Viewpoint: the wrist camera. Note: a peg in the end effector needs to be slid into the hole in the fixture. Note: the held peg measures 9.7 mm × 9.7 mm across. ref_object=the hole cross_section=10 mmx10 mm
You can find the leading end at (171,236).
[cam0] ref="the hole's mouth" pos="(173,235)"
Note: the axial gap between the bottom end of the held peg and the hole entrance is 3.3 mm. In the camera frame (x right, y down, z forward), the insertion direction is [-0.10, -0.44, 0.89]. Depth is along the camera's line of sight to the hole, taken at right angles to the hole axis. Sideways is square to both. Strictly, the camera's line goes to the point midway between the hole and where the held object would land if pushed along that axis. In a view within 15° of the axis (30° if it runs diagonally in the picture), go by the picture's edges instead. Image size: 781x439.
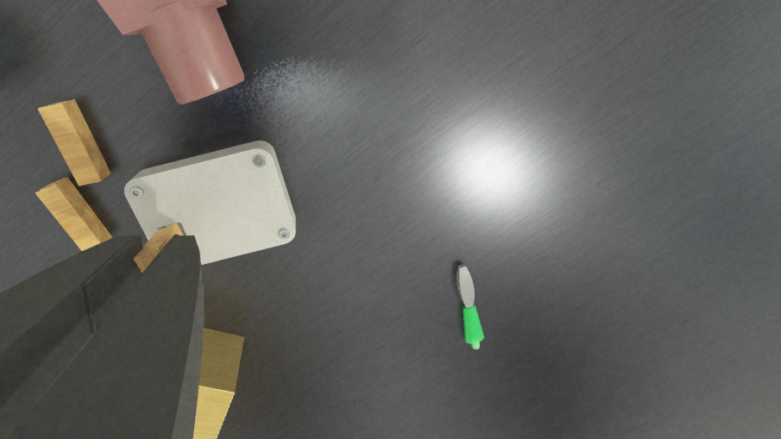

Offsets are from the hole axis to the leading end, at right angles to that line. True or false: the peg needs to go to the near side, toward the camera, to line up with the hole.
False

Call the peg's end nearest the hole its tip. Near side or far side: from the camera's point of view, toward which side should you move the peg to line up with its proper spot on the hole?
Far side
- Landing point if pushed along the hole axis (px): (173,233)

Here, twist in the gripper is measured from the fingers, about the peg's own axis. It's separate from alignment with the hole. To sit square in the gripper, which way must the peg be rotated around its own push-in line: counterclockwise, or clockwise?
It must be rotated clockwise, by 23 degrees.
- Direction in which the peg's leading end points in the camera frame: [-0.20, -0.28, 0.94]

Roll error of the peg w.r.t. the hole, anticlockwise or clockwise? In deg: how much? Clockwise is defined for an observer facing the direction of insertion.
7 deg anticlockwise

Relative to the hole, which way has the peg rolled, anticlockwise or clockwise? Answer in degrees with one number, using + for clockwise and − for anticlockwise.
-7

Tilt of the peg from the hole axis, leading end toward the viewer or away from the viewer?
Away
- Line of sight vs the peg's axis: 21 deg
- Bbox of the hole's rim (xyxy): [157, 222, 188, 247]
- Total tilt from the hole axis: 11 deg
